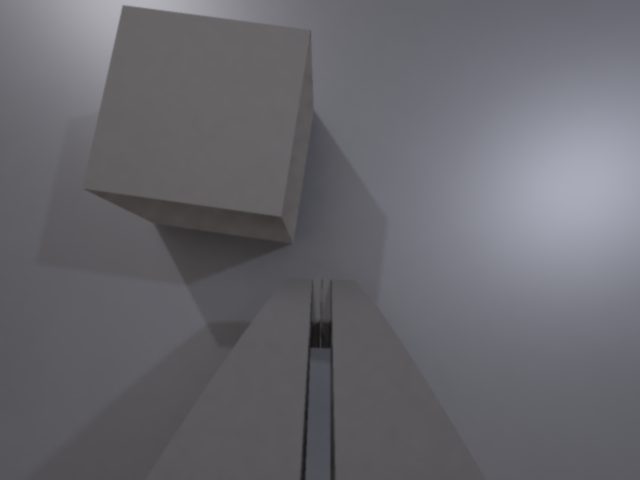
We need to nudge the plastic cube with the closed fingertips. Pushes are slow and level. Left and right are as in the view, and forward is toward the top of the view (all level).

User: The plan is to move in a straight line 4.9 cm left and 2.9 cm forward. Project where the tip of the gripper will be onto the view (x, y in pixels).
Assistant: [138, 183]

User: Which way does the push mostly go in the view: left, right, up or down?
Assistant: left

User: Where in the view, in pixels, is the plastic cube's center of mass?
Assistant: [220, 141]

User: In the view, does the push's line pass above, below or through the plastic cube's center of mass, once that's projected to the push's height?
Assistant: Below it

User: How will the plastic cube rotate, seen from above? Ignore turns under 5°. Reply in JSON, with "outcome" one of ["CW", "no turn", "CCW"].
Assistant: {"outcome": "CW"}
